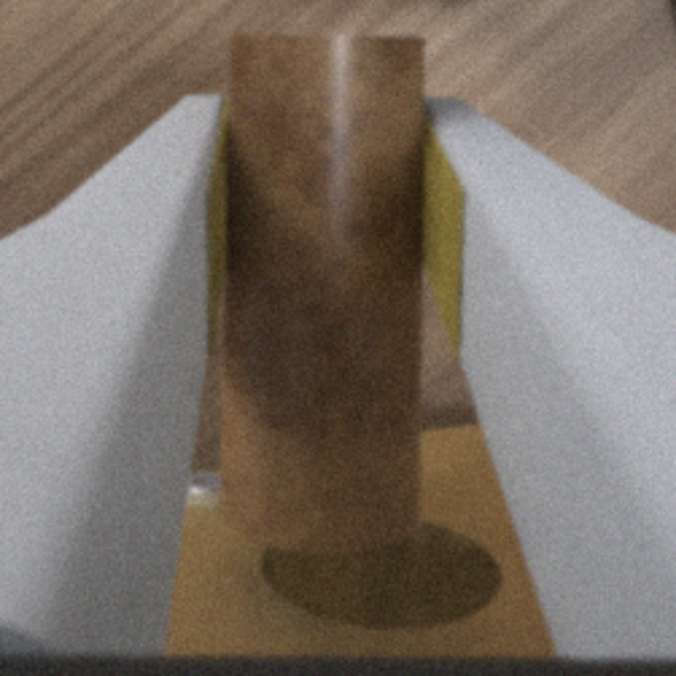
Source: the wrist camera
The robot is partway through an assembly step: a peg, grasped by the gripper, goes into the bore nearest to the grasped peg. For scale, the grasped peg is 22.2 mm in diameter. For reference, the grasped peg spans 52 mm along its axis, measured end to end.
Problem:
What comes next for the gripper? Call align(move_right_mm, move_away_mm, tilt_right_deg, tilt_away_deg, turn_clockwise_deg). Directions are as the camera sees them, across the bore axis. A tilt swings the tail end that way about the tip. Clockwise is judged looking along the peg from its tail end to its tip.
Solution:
align(6.7, -1.6, 0, 0, 0)
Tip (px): [320, 506]
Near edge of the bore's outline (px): [383, 628]
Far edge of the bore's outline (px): [378, 514]
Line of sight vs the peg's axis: 67.7°
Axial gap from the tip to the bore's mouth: 5 mm
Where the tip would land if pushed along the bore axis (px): [319, 555]
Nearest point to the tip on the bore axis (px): [381, 515]
